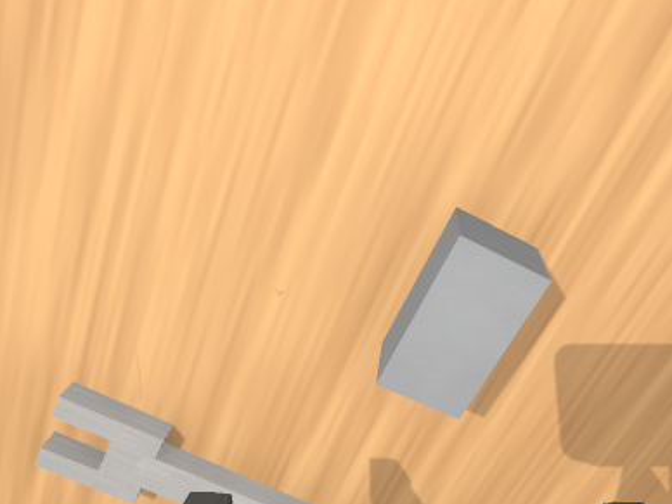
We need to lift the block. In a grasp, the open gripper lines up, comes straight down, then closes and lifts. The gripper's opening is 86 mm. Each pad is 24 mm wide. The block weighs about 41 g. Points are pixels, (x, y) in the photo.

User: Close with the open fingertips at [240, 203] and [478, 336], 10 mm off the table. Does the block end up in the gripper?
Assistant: No
